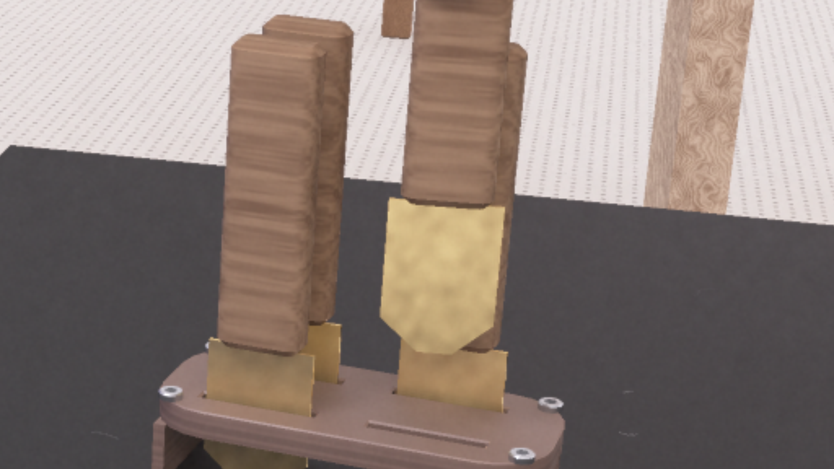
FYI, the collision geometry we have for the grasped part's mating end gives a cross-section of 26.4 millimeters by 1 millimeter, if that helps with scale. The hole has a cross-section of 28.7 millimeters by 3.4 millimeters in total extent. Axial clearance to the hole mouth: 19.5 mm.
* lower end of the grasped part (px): (433, 352)
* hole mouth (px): (426, 433)
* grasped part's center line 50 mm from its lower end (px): (451, 147)
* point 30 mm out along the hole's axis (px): (436, 314)
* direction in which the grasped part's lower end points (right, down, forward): [-0.05, 0.93, 0.35]
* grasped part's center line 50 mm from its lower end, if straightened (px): (451, 147)
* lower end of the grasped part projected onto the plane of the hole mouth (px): (427, 429)
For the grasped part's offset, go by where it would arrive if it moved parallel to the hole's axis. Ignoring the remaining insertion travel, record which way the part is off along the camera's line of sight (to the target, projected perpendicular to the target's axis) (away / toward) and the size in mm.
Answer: Away, 2.9 mm
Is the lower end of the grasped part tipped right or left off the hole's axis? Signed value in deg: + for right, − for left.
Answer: 0
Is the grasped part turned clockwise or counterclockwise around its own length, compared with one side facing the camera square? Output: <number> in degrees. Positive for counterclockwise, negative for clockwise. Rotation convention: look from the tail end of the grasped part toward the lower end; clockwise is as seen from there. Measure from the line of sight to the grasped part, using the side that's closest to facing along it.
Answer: 1
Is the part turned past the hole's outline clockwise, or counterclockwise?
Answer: counterclockwise
